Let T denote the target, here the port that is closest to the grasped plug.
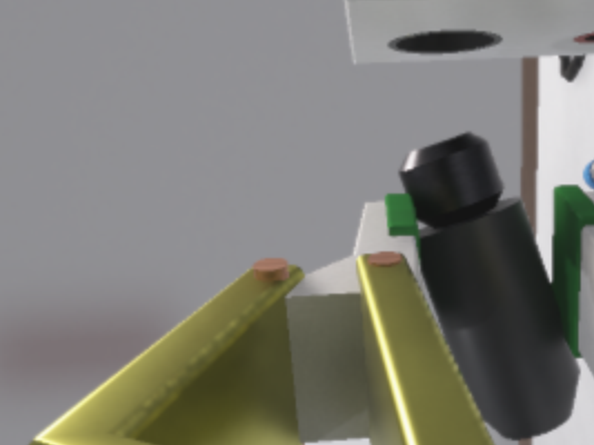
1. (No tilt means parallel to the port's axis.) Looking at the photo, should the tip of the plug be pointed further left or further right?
It should be pointed further right.

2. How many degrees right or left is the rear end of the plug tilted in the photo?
16° right.

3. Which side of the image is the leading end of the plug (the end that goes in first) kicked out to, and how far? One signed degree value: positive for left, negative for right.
16°

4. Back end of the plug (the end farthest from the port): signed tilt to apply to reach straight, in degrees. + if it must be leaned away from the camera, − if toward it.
-5°

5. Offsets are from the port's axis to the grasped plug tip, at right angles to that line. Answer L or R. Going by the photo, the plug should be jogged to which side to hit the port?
R

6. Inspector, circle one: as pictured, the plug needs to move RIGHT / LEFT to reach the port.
Right
